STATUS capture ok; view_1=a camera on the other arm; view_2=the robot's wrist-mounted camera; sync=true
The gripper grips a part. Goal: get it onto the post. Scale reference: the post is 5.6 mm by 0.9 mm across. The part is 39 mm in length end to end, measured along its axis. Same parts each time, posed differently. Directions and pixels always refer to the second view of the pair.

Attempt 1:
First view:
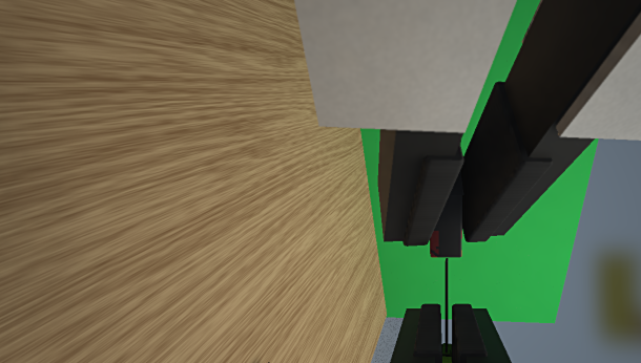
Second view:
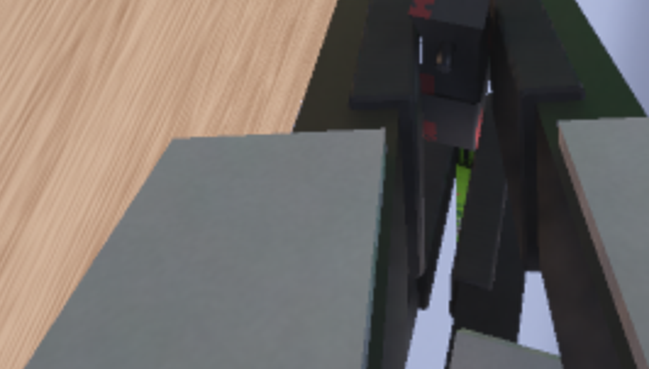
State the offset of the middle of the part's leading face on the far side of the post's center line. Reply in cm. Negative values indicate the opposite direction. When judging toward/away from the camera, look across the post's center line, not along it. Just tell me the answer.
-0.9
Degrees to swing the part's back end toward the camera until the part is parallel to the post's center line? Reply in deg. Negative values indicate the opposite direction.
-0.8
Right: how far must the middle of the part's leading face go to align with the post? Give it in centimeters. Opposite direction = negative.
0.2
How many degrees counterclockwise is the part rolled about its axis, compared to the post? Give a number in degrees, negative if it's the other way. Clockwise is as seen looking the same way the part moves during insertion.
4.0
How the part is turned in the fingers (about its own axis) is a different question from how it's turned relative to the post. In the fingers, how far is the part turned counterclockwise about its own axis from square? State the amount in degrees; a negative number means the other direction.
-15.8
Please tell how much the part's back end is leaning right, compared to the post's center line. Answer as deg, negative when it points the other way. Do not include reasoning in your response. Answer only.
-0.2
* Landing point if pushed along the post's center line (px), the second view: (457, 119)

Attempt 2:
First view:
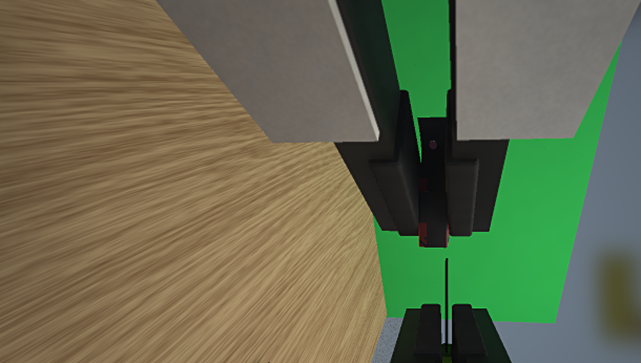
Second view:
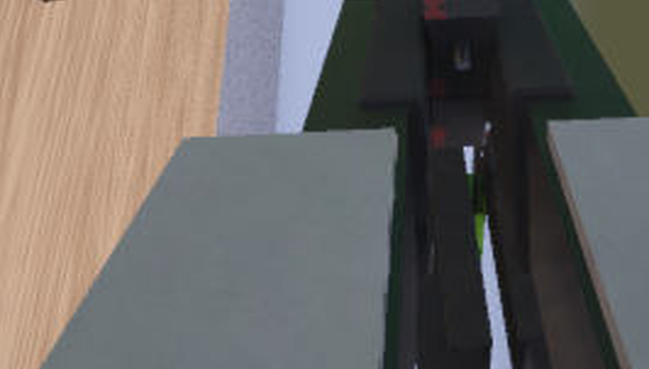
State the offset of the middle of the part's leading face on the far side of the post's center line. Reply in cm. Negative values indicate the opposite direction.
0.0
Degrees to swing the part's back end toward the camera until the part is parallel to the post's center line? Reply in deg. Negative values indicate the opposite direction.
0.1
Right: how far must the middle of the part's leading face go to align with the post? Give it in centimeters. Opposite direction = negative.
0.4
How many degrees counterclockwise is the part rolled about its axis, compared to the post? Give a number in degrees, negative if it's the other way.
0.0
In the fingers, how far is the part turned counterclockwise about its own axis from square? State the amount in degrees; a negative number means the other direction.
0.0
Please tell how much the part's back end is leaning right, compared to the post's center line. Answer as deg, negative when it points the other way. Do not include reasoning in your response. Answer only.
1.0
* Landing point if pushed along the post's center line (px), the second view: (455, 122)

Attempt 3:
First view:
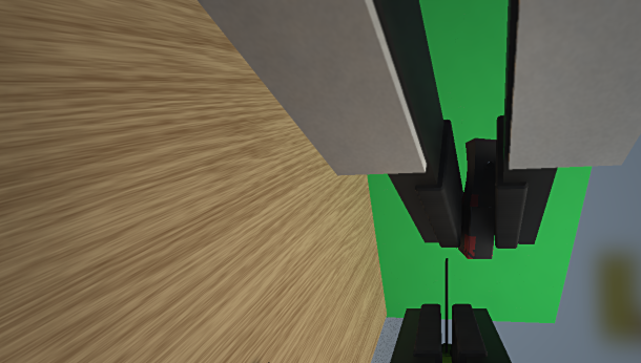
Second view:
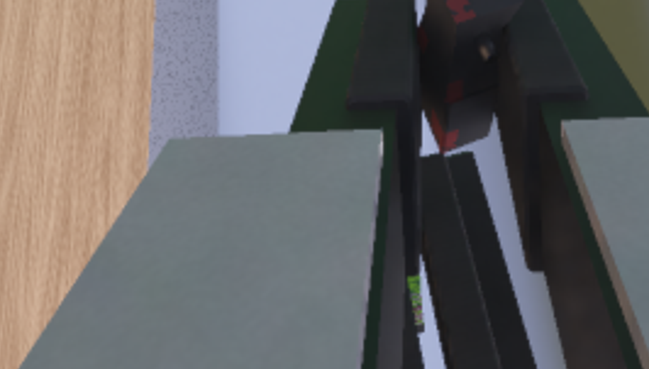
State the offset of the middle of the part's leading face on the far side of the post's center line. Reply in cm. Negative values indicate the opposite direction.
0.8
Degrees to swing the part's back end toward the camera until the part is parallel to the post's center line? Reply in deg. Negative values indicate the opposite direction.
0.6
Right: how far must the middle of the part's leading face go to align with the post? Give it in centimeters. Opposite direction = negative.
-0.9
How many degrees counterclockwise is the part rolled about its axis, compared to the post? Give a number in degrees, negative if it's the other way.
13.3
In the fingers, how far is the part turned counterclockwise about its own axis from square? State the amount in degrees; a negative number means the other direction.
20.5
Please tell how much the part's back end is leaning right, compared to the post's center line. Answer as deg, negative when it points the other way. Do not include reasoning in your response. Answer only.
3.5
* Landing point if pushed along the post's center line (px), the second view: (449, 110)

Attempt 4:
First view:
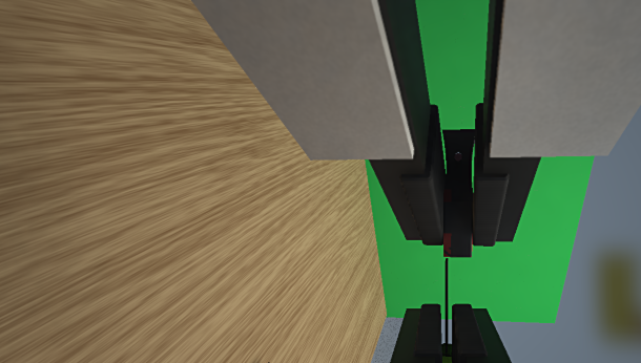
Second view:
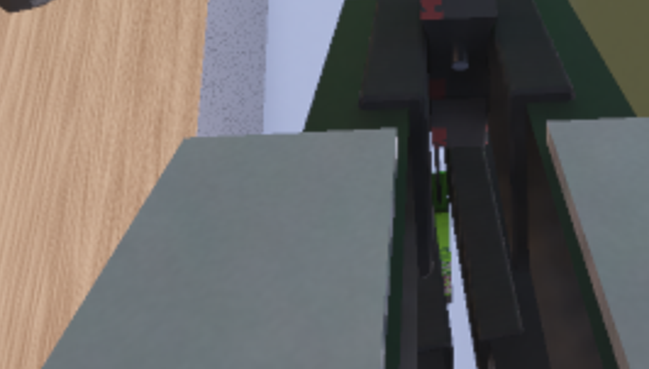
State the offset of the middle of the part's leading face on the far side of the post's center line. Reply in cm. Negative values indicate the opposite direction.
0.1
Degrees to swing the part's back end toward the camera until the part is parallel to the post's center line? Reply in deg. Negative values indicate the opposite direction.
0.0
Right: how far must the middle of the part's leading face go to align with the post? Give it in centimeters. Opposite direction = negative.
-0.4
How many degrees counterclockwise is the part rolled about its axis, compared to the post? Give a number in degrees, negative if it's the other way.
-2.2
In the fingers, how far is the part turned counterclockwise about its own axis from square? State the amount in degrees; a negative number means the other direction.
0.0
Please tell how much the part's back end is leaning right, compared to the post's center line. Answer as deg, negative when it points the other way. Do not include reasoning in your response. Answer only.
0.0
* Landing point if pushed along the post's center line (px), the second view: (457, 114)
